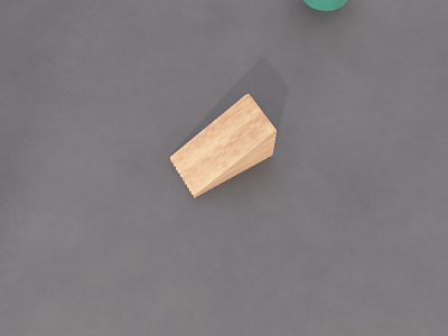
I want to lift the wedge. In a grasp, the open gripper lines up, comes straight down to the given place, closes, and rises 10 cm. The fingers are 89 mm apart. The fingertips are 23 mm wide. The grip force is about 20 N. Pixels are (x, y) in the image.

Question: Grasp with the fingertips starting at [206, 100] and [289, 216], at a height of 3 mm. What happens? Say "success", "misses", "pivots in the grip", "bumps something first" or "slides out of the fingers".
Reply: success
